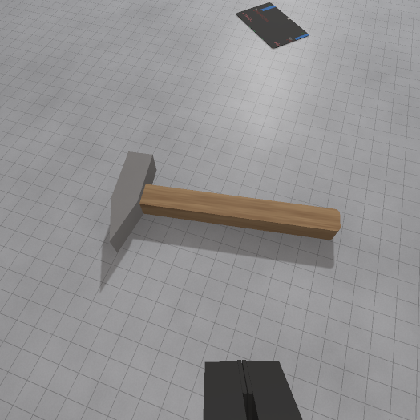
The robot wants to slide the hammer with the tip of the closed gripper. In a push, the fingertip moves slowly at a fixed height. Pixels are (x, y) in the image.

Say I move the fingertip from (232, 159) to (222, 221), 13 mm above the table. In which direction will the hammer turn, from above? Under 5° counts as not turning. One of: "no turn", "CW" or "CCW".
CW
